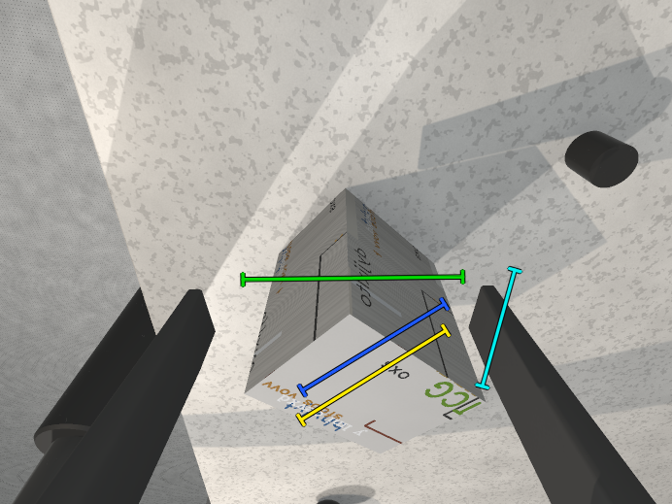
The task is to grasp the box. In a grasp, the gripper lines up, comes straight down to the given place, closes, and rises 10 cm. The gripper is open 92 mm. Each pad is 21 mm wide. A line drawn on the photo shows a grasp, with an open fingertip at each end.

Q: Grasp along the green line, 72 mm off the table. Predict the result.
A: It slips out as the fingers close.
